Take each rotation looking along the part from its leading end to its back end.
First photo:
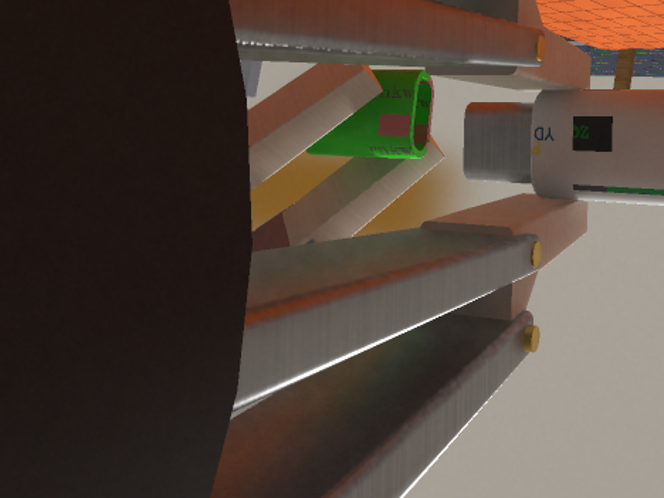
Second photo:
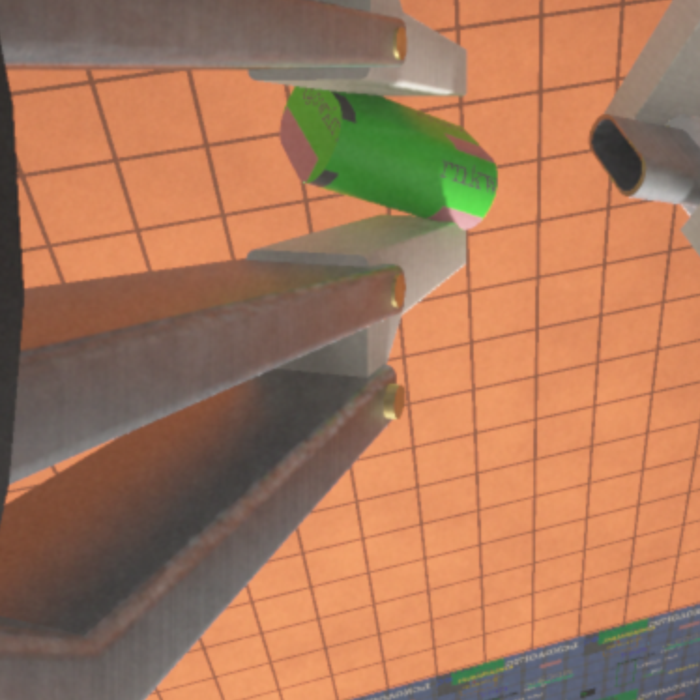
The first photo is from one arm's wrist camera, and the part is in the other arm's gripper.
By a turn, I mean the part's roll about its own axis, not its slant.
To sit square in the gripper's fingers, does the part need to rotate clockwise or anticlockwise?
clockwise
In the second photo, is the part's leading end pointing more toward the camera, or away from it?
away
